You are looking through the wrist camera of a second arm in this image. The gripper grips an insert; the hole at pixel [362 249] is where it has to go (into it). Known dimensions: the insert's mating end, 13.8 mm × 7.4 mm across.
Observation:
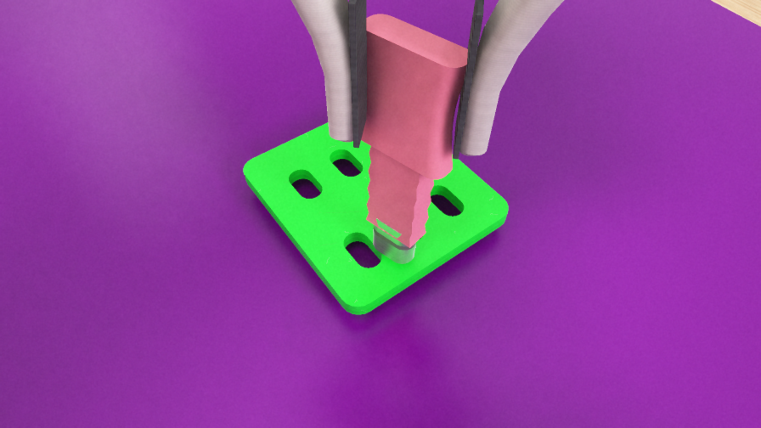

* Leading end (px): [393, 249]
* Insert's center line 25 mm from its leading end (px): [399, 188]
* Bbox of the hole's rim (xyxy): [343, 232, 381, 268]
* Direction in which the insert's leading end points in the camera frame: [-0.05, 0.69, 0.72]
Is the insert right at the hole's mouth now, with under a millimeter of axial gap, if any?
Yes
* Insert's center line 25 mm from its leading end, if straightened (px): [394, 194]
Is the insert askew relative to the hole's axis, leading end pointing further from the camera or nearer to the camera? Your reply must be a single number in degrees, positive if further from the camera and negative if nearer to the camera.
-5
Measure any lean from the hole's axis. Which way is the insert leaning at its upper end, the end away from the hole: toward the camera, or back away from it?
Back away from it
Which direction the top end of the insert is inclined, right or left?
It is inclined to the right.
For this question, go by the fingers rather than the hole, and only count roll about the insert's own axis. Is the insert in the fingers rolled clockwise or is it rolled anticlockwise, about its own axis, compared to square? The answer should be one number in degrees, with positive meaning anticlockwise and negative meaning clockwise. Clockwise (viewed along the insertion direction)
-31
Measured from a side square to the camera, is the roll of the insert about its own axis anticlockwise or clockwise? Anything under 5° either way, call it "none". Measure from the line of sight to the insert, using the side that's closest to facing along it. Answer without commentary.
Clockwise
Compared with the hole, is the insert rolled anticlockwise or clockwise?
Anticlockwise
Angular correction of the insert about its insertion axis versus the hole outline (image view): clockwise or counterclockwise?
clockwise
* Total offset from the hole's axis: 9.2 mm
